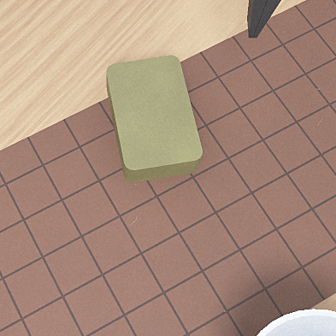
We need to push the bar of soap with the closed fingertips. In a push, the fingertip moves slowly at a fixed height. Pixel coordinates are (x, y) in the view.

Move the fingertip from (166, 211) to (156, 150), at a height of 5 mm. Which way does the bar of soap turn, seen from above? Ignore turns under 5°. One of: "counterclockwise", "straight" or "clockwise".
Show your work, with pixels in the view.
In the view, it goes mostly up.
The center of mass is at (152, 117). Projected to the push's height, it's at (151, 122).
The push's line passes through the center of mass.
Pushing up, through the center of mass, slides it with almost no turn.
Answer: straight
